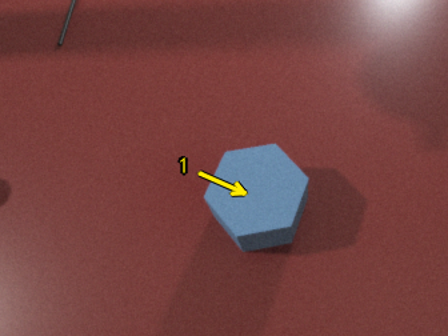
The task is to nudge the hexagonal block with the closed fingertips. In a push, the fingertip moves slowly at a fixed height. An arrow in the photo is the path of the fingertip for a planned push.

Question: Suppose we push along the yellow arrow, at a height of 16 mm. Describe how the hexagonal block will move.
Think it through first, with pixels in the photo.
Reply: The push goes from (200, 173) to (244, 193).
In the photo, it goes mostly right.
The center of mass is at (259, 198).
The push's line passes through the center of mass.
Pushing right, through the center of mass, slides it with almost no turn.
Answer: It slides along with almost no turn.
